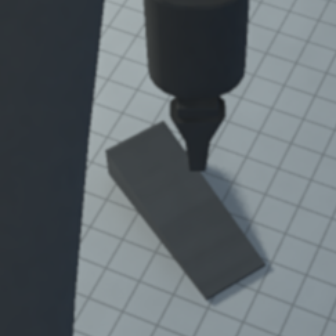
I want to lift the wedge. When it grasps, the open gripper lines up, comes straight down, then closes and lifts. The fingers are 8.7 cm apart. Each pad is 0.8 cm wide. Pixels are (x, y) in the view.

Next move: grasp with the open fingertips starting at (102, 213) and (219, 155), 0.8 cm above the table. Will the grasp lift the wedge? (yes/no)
yes
